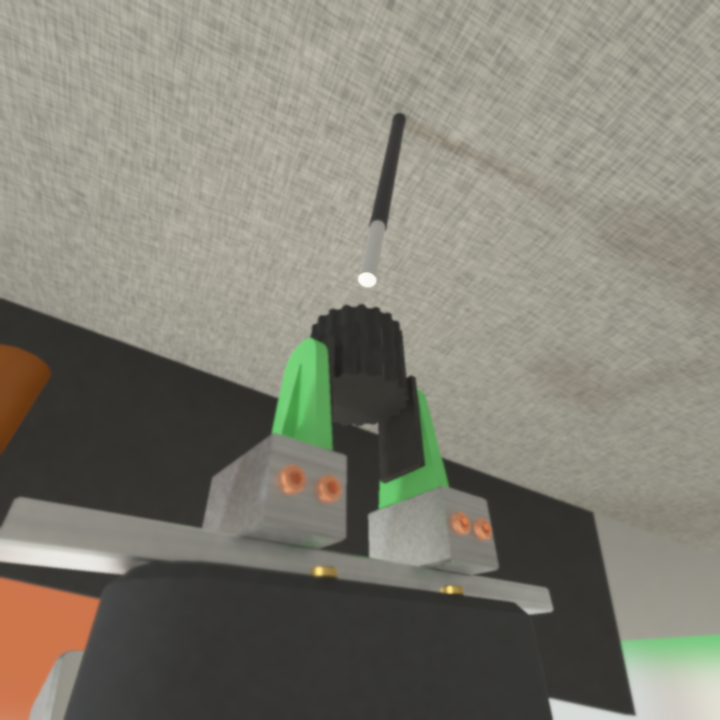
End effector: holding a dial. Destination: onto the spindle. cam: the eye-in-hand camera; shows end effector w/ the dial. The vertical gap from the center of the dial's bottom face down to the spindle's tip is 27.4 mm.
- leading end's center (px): (356, 335)
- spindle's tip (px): (367, 279)
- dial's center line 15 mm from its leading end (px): (356, 375)
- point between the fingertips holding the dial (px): (357, 369)
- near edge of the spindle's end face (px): (368, 273)
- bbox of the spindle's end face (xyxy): [358, 273, 375, 286]
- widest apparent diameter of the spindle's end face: 17 px
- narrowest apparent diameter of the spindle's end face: 13 px
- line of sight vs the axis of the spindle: 40.0°
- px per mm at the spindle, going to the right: 2.8
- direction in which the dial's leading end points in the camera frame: [-0.01, -0.80, 0.60]
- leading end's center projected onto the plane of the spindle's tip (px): (367, 279)
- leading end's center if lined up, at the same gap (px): (356, 336)
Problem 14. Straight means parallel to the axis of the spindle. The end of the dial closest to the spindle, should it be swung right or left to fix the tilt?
It should be swung right.
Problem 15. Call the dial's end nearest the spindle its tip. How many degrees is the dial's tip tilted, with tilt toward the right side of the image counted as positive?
-9.0°
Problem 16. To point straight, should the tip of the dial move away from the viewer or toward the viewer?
away
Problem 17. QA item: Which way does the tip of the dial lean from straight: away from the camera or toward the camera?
The tip leans 2.0° toward the camera.
